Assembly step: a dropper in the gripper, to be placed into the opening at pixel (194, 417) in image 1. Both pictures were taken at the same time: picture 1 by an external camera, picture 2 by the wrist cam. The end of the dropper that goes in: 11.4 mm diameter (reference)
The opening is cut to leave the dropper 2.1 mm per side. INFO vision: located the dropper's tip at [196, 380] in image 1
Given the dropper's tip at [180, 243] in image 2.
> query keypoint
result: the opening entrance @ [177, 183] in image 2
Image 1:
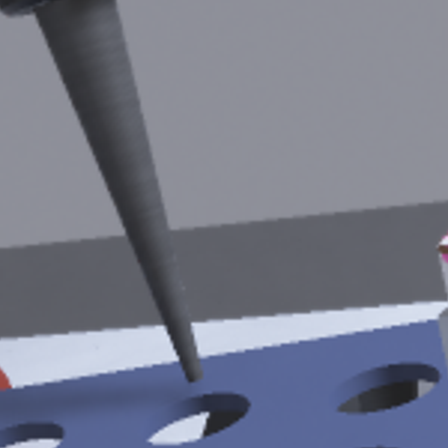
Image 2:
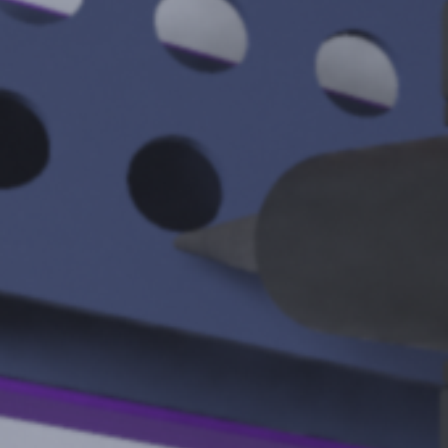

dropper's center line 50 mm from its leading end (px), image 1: [84, 33]
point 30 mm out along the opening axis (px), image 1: [134, 214]
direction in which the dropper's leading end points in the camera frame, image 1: [0.28, 0.95, 0.14]
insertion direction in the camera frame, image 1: [0.20, 0.89, 0.40]
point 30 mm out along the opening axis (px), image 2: [235, 110]
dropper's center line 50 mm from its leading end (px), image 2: [317, 243]
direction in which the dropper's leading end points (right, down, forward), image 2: [-0.44, -0.03, 0.90]
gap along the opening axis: 1 mm
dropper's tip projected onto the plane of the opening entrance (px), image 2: [177, 245]
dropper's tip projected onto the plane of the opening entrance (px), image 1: [198, 390]

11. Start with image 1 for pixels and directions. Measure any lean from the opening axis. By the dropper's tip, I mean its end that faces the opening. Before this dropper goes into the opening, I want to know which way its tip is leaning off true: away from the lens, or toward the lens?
Toward the lens

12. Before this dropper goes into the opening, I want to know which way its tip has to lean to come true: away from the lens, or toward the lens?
Away from the lens

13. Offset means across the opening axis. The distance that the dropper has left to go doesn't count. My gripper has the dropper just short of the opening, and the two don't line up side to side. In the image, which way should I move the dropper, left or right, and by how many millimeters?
Left, 2 mm

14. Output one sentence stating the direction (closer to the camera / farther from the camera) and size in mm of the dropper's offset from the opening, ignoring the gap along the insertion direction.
The dropper is 10 mm farther from the camera.

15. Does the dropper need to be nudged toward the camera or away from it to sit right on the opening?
Toward it

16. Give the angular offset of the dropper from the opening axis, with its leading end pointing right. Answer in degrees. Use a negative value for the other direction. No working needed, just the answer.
+1

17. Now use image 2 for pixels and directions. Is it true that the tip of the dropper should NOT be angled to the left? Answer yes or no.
yes

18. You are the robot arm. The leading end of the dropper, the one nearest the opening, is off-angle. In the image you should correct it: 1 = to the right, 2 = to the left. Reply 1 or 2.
1
